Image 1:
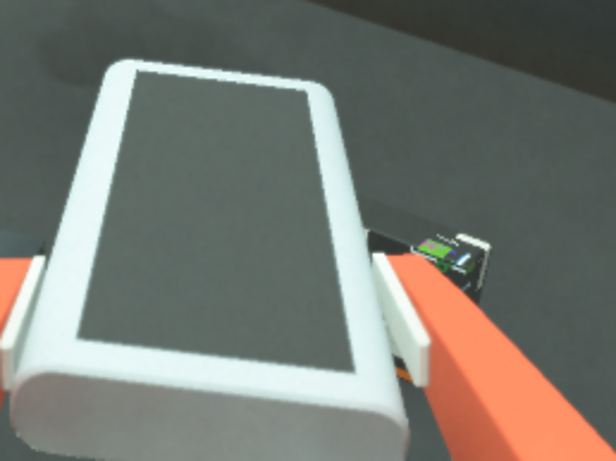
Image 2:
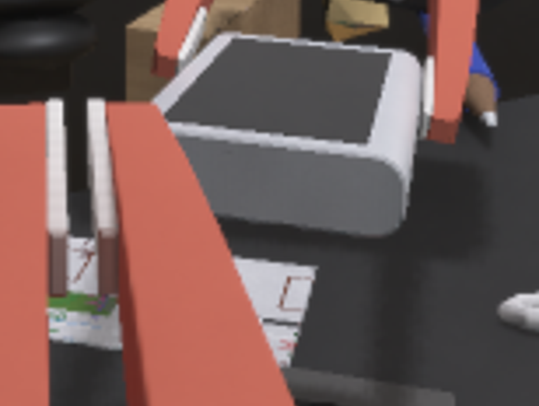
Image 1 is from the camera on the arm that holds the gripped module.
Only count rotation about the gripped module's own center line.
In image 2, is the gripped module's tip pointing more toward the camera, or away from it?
toward
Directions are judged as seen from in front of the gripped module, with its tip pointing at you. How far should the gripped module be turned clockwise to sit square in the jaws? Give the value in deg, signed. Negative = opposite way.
+7
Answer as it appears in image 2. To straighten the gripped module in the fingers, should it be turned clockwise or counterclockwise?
clockwise
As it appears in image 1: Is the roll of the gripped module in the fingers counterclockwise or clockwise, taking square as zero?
clockwise
